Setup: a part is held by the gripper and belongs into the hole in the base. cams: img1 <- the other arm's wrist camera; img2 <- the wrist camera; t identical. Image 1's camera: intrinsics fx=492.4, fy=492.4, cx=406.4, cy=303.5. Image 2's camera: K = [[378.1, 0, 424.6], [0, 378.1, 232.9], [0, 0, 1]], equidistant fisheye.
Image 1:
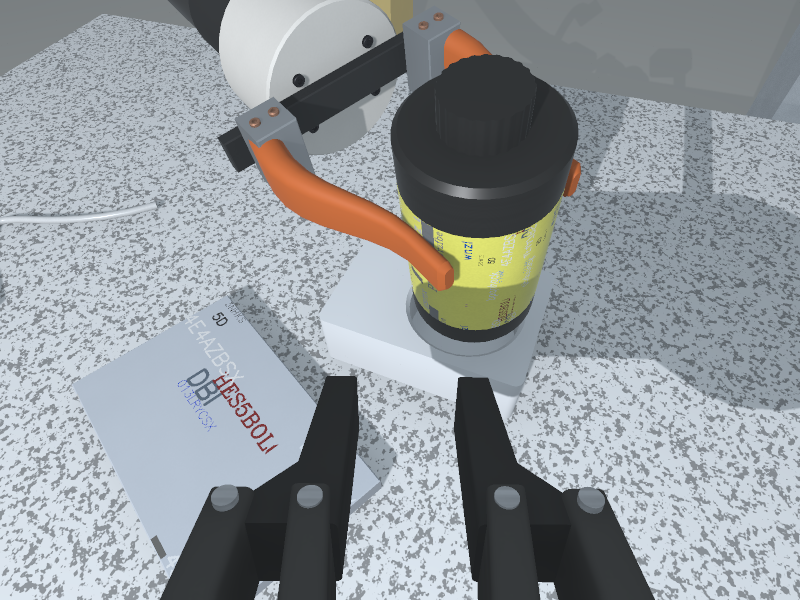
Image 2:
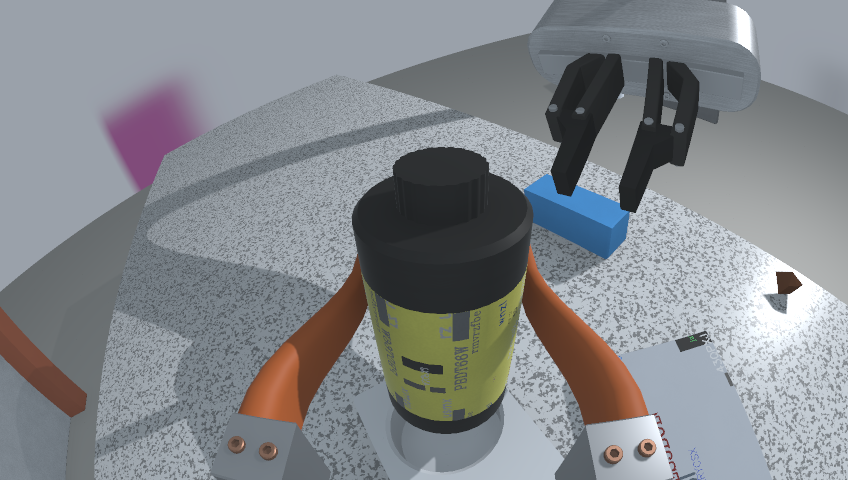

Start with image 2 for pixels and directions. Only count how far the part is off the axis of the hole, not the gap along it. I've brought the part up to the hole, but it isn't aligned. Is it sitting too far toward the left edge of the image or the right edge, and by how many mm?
The right edge, 7.6 mm

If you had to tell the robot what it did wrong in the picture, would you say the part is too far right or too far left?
I'd say it's too far right.

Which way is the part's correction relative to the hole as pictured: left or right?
Left

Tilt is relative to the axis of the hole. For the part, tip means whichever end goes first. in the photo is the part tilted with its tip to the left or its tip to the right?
left

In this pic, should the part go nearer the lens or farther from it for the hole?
Nearer
